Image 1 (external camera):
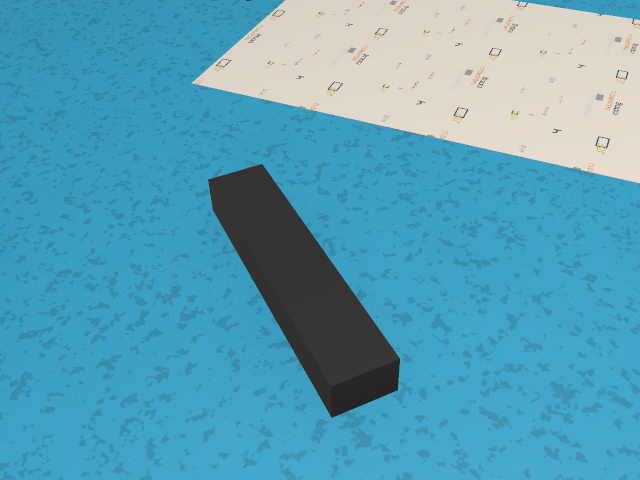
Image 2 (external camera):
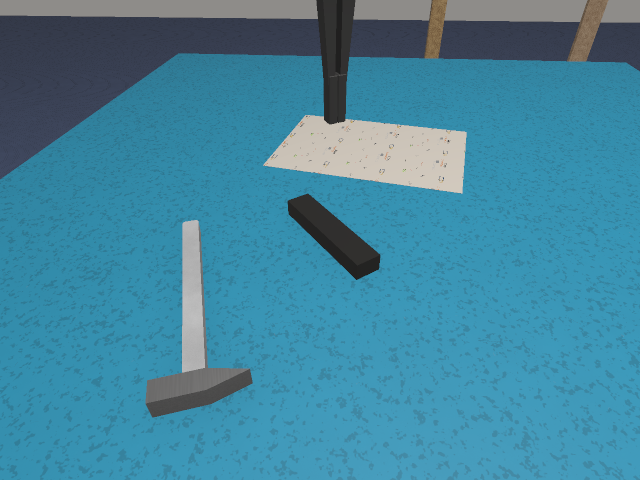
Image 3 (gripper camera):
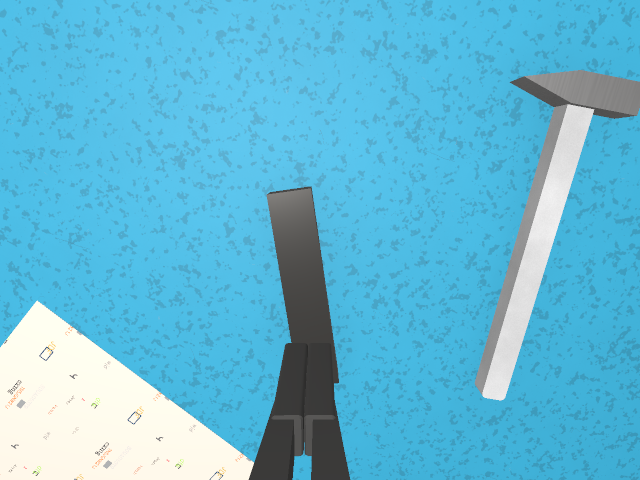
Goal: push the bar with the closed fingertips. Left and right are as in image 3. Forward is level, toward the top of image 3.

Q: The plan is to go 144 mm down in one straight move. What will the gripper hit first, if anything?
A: The bar
